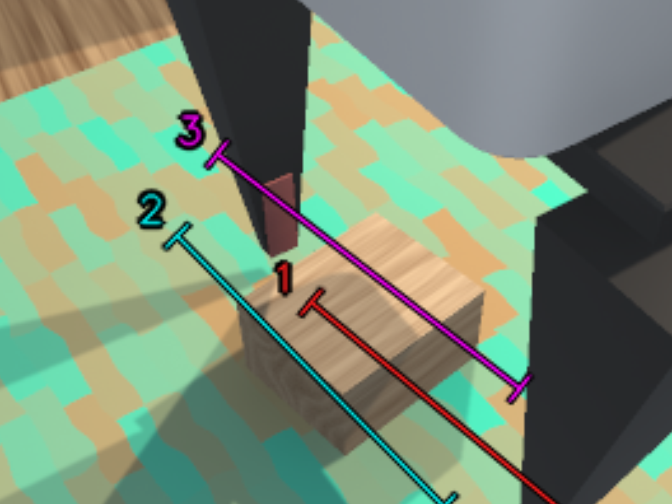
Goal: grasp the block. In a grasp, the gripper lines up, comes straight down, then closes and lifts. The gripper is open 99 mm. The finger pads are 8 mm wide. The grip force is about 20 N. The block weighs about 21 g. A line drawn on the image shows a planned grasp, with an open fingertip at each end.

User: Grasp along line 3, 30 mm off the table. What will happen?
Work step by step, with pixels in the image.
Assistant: Open fingertips: (217, 153) and (519, 388)
Way in: clear.
Between the pads: nothing. They close 7 mm short of it.
Answer: The fingers miss it, and close on air.
